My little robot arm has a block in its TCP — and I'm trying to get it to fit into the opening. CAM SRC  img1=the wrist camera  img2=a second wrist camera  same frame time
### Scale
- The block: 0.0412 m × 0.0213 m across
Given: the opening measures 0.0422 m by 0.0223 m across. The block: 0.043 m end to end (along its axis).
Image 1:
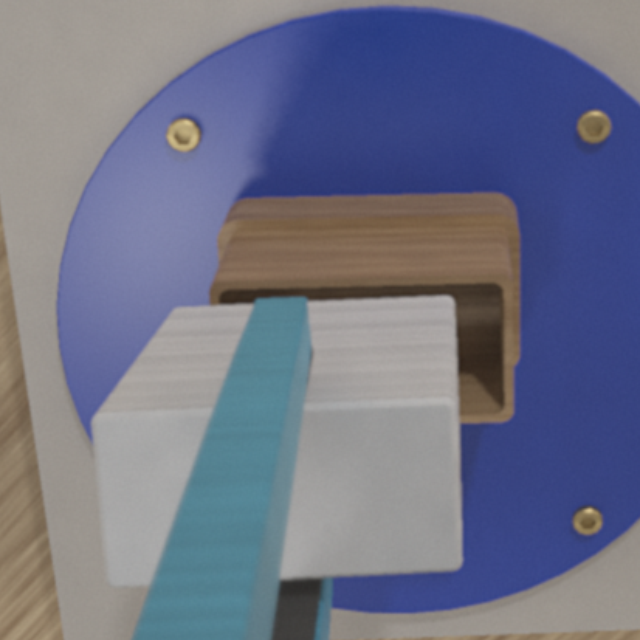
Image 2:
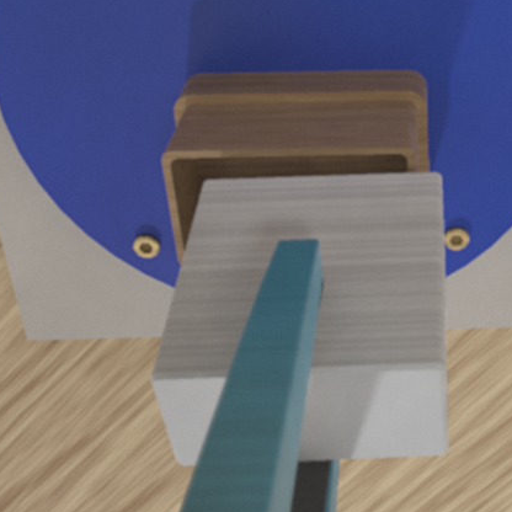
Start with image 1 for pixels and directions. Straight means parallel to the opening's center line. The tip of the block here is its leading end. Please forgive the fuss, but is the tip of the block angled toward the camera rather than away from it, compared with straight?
No
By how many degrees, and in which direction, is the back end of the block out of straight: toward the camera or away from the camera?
9°, toward the camera
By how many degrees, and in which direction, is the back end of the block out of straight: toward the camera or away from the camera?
9°, toward the camera
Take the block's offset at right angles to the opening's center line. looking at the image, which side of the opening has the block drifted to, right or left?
left
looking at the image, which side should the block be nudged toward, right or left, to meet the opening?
right
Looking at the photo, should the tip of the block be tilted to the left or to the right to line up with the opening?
To the left.
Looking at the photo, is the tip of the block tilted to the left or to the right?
To the right.
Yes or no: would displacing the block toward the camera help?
Yes
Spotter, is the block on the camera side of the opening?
No
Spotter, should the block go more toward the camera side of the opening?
Yes
